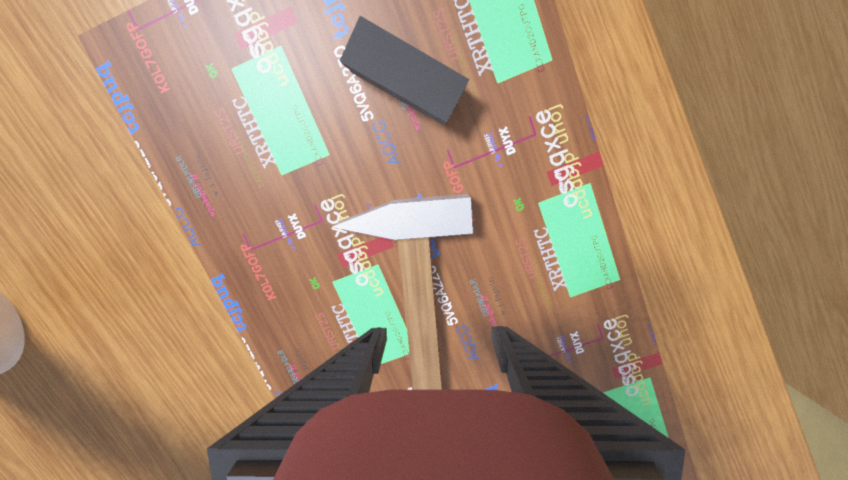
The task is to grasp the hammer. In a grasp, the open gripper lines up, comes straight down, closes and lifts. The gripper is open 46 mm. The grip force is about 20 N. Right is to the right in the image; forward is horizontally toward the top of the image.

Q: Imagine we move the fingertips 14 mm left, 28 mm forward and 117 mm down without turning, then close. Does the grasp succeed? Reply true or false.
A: false

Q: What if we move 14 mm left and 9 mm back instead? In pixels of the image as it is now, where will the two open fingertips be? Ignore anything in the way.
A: (356, 351) and (458, 351)

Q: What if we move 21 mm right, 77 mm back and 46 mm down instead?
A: (434, 416) and (510, 416)

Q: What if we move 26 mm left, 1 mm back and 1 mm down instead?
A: (330, 332) and (432, 331)

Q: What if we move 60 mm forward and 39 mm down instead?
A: (394, 189) and (484, 187)
